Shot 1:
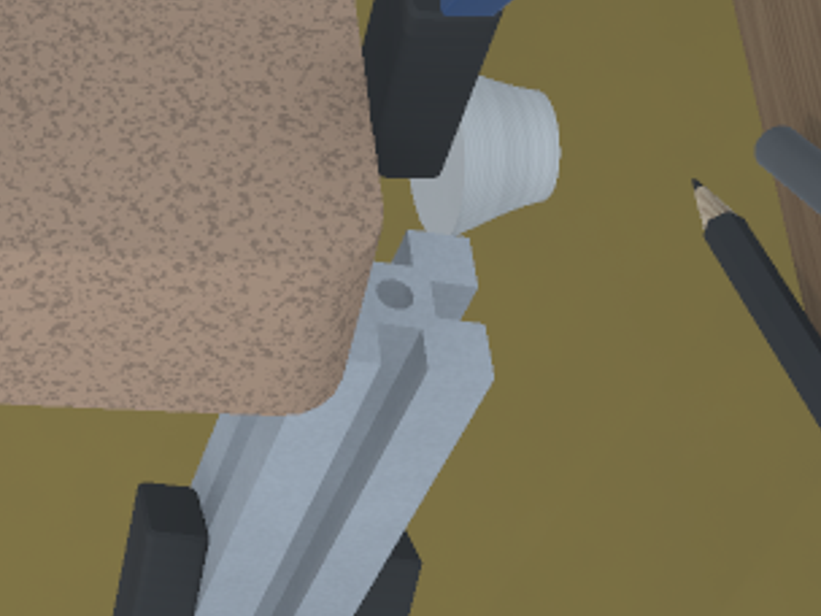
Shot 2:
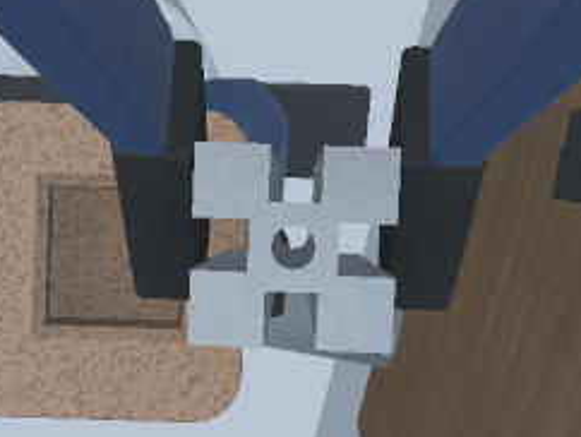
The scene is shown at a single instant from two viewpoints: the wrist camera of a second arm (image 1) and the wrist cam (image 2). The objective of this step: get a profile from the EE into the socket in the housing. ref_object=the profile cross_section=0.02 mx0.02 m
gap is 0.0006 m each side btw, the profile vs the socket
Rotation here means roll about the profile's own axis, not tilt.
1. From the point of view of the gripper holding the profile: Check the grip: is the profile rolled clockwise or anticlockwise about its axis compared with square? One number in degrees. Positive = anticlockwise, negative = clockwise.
0
